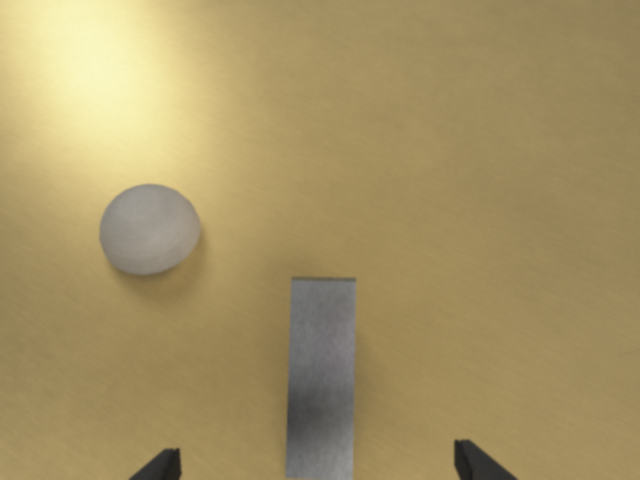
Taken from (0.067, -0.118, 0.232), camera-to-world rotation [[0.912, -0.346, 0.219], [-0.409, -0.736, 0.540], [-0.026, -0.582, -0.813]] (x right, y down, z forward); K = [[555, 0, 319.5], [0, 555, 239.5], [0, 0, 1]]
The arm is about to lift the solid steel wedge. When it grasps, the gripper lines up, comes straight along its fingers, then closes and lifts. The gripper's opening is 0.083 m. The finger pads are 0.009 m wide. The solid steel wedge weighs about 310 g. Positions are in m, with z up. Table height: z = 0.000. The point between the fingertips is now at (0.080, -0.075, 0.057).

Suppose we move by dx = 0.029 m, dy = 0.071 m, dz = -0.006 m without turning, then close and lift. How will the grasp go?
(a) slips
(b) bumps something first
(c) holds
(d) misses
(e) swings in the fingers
d

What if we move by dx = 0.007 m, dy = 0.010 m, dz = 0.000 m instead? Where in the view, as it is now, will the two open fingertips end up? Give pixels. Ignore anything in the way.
(194, 419) and (456, 411)

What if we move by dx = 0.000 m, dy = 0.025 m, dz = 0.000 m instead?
(160, 388) and (412, 380)

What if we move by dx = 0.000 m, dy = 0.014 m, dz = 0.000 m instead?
(169, 418) and (430, 410)

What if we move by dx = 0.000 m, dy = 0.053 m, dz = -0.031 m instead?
(162, 355) and (369, 349)

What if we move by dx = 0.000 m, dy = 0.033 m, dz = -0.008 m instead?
(160, 375) and (398, 367)

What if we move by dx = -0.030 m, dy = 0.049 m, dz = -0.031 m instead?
(89, 394) and (304, 388)
